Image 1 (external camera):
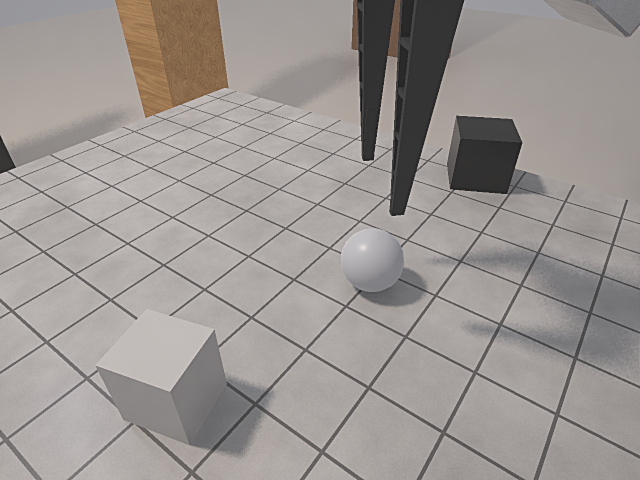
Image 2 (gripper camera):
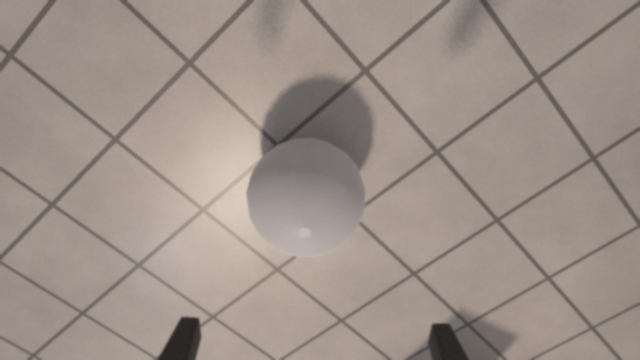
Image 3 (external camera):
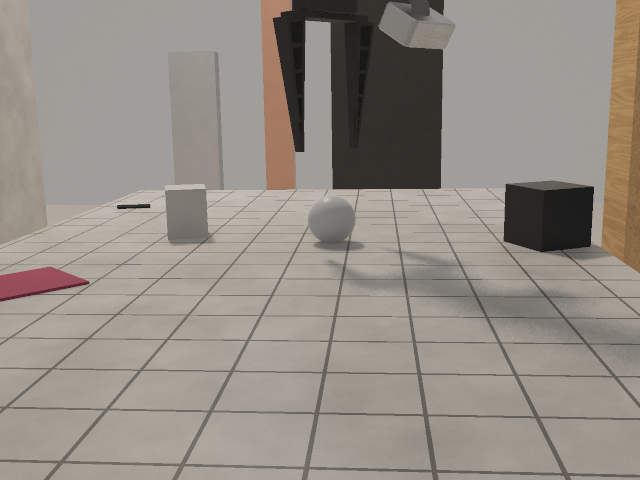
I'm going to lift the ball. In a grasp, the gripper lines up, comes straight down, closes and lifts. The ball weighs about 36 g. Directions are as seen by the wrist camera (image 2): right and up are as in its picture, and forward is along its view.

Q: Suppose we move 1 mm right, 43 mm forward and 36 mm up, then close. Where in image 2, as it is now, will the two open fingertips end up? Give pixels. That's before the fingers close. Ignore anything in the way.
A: (233, 196) and (407, 201)

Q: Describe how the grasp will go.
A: It slips out of the fingers as they lift.

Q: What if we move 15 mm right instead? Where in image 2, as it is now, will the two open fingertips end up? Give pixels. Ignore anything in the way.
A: (253, 327) and (482, 332)

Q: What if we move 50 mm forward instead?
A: (232, 287) and (400, 291)

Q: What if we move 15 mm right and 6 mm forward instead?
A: (254, 321) and (473, 326)

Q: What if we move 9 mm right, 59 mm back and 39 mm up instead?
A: (165, 194) and (571, 206)
